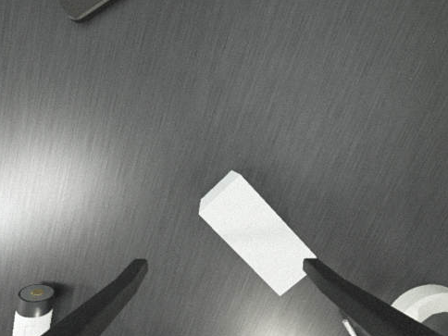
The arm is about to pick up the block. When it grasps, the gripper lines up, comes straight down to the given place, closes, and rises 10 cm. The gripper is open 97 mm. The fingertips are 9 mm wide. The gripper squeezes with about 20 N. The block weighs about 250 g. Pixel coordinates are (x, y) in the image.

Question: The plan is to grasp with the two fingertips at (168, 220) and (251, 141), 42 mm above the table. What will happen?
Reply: The fingers miss it, and close on air.
